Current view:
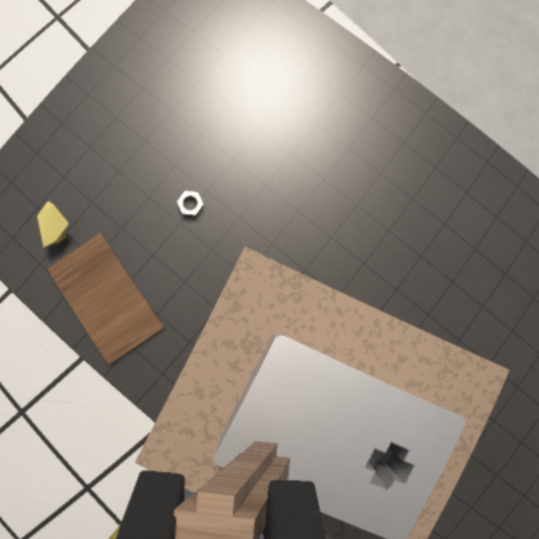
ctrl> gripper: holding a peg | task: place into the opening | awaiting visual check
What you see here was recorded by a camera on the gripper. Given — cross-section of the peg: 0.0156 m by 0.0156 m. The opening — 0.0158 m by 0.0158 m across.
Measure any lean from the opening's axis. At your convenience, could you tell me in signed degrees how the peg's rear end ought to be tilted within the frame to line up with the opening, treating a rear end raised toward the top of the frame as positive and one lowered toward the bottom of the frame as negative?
-3°
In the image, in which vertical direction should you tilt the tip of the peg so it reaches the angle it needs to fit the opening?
Up
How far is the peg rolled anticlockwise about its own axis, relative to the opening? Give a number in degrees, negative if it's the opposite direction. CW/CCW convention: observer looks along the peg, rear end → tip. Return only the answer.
+22
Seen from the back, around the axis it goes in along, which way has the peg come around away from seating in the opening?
Counterclockwise
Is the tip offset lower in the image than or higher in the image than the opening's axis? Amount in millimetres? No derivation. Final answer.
higher, 7.1 mm
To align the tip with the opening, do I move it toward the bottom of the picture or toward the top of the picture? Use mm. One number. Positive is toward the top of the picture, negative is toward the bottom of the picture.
-7.1
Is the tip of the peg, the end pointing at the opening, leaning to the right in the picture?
Yes
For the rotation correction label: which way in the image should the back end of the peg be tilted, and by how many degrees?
Right, 8°
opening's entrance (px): x=390, y=466
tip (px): x=264, y=466
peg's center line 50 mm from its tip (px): x=237, y=501
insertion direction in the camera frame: [0.06, 0.24, 0.97]
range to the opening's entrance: 23.1 cm
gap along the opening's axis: 21.9 mm
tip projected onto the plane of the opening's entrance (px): x=263, y=452
